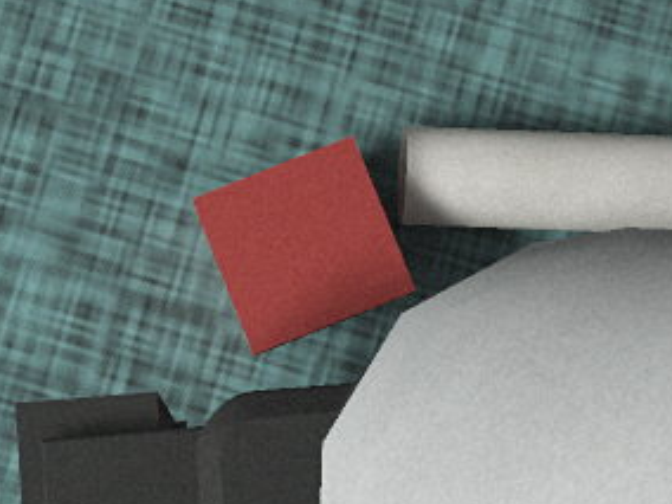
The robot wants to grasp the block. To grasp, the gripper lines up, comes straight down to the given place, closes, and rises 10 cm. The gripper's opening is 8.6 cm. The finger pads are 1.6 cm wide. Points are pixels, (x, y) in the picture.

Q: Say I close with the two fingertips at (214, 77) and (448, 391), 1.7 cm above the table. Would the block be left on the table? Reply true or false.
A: false
